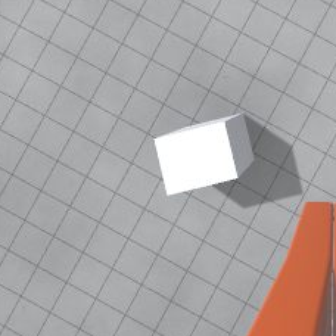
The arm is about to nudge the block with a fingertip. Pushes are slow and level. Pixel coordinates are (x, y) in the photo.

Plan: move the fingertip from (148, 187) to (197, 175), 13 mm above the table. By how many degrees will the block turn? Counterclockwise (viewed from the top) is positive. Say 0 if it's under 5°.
28

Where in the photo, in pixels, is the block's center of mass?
(208, 150)
